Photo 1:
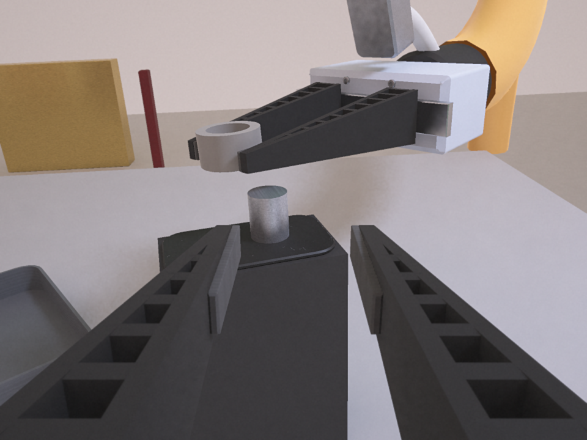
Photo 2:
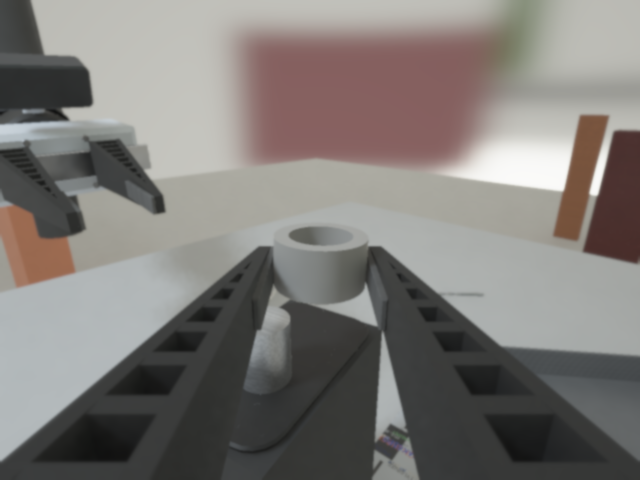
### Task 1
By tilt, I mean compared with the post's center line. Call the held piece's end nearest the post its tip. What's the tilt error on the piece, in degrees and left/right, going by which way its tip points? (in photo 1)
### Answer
2° right

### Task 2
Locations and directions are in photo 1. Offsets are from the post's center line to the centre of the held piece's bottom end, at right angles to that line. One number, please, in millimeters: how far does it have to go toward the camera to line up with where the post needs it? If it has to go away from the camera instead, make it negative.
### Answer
+12.3 mm

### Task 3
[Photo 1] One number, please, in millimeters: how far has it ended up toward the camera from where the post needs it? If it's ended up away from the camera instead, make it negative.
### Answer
-12.3 mm

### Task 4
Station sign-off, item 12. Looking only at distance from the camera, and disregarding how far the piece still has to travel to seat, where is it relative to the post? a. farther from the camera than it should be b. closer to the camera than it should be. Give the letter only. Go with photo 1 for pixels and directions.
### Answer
a

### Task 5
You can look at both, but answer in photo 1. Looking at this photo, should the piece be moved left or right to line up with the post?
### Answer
It should be moved right.

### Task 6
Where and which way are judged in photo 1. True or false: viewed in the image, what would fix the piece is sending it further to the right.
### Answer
True

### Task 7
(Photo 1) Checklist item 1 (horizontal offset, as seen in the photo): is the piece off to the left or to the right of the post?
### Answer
Left
